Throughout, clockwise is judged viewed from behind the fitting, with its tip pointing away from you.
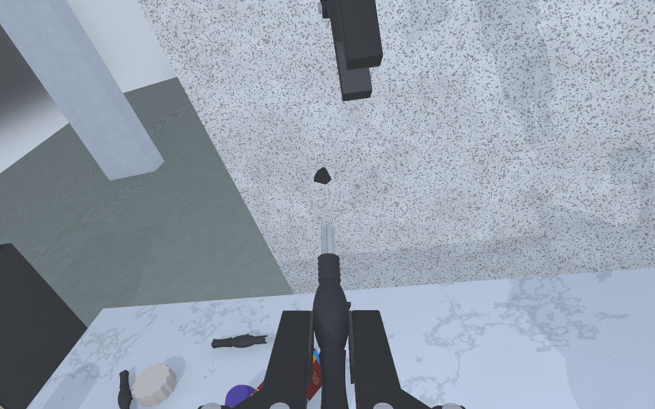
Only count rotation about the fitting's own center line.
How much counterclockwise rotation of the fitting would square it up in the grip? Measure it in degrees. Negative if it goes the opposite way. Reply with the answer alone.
12
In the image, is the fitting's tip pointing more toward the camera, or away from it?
away
